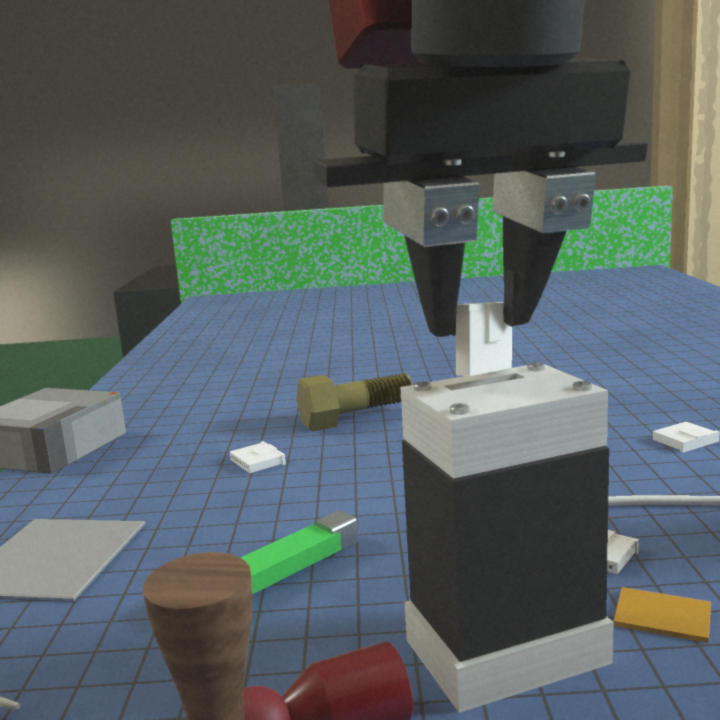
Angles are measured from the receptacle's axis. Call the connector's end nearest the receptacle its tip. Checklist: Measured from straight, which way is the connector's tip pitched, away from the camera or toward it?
The tip is pitched 9.9° toward the camera.
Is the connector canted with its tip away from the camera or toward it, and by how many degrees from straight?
Tip toward the camera, 9.9°
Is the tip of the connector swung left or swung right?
It's swung left.
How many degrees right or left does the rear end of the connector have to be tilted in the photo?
1.7° left.
